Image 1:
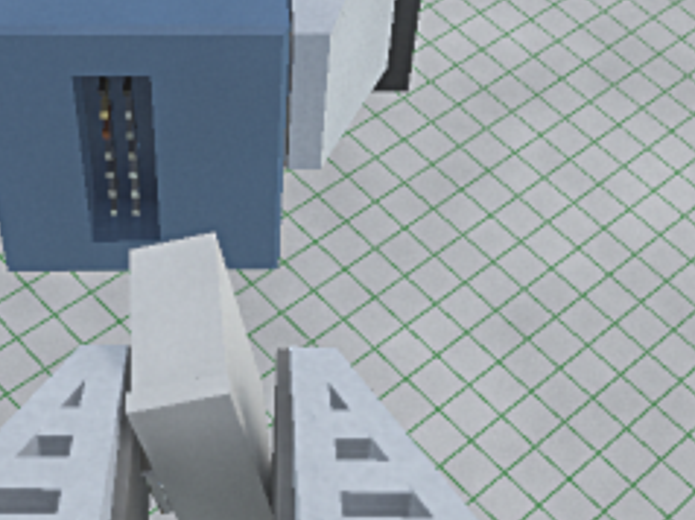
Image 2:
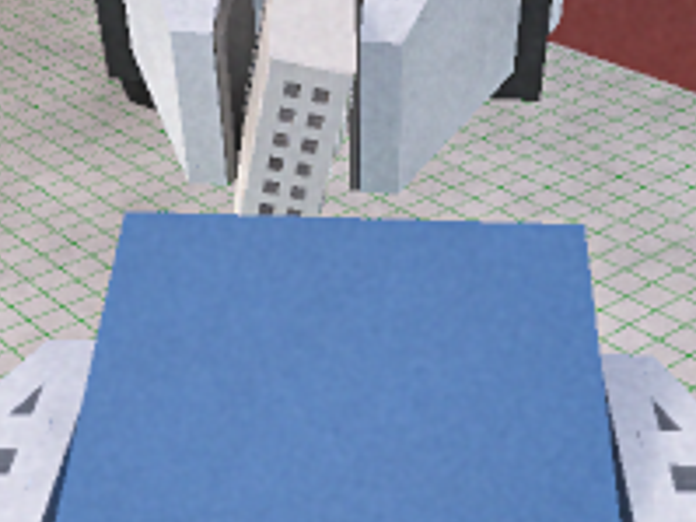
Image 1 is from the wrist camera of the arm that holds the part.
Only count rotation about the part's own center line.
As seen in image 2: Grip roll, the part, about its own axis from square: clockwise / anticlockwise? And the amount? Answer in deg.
clockwise, 12.8 degrees
